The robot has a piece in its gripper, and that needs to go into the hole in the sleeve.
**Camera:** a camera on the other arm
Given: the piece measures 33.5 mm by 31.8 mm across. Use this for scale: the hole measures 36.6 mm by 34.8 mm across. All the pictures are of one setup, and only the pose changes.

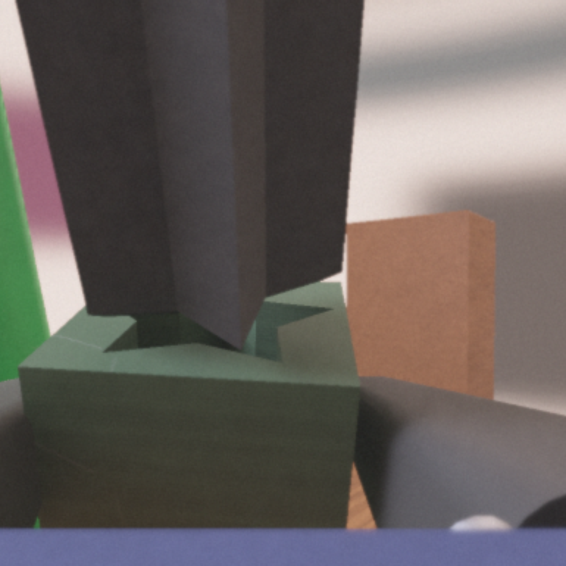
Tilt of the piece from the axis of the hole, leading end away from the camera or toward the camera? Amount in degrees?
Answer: away, 16 degrees

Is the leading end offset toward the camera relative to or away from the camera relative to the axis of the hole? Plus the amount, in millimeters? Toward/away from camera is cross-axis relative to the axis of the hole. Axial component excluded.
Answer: toward, 3.7 mm

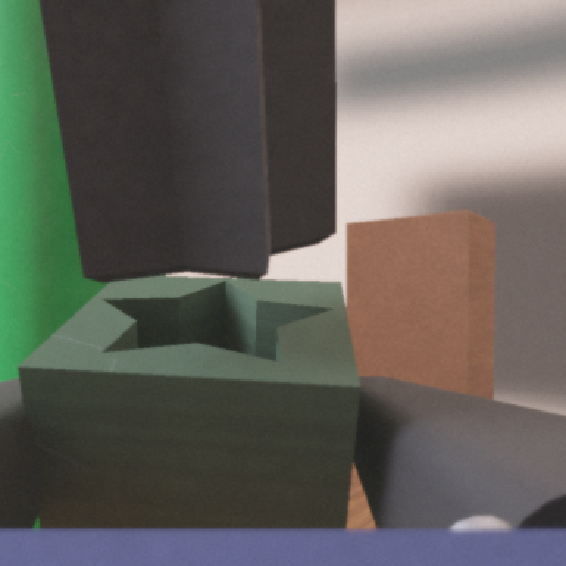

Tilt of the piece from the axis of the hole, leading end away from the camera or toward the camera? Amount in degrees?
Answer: toward, 1 degree

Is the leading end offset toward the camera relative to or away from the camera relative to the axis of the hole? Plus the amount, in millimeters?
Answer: toward, 6.5 mm

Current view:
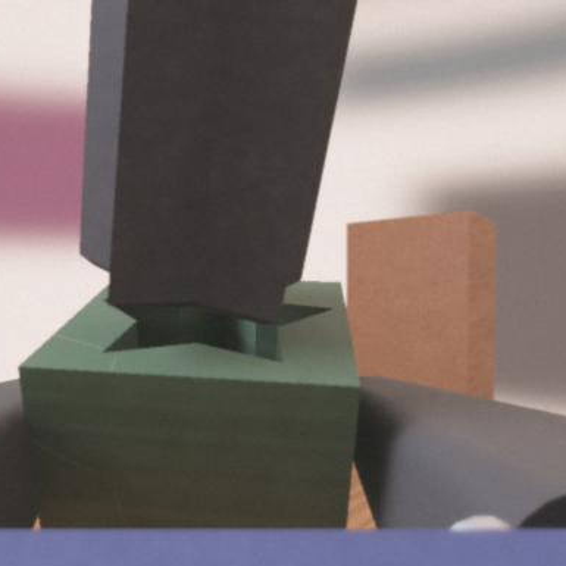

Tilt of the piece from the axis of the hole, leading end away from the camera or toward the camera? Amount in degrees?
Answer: away, 2 degrees

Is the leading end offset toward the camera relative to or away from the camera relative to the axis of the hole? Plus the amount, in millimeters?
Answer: toward, 0.9 mm

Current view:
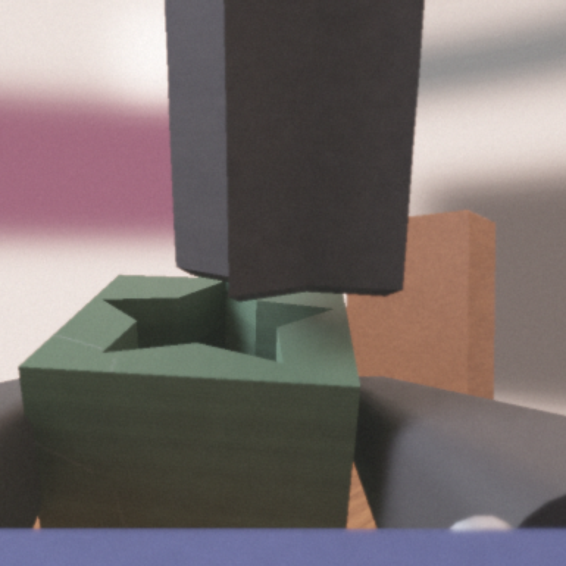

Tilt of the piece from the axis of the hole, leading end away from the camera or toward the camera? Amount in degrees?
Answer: toward, 4 degrees

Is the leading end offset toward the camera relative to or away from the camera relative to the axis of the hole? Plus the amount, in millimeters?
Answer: toward, 0.1 mm

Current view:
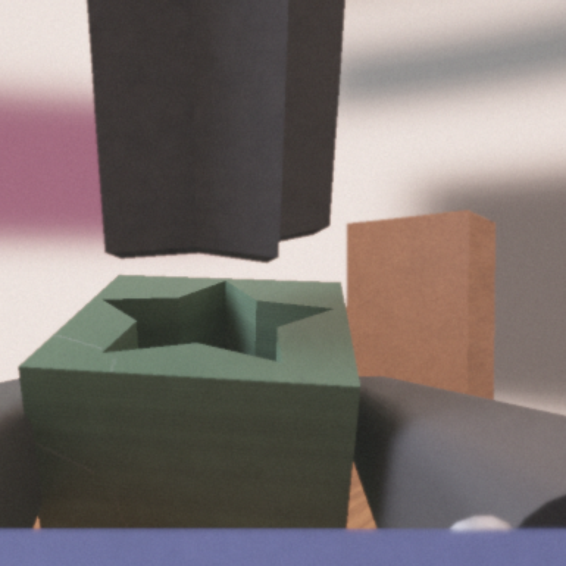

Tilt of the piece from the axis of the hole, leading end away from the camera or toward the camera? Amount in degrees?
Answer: 0 degrees

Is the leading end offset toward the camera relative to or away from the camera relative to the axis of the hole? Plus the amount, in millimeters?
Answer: 0.0 mm

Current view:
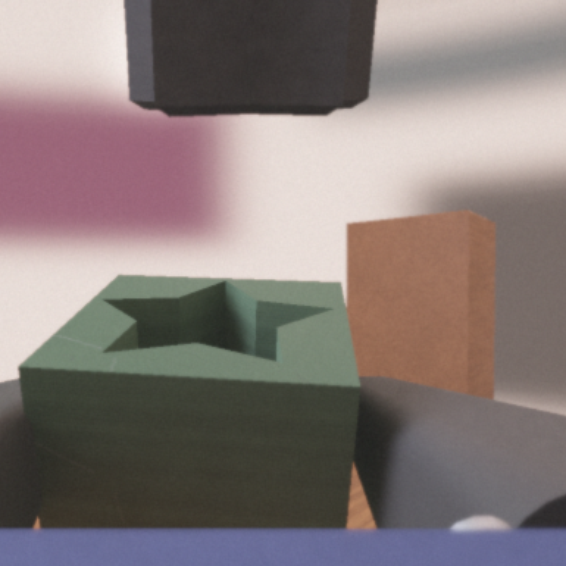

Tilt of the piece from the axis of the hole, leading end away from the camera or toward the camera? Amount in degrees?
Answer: away, 2 degrees

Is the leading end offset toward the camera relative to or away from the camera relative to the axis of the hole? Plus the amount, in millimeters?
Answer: away, 2.7 mm
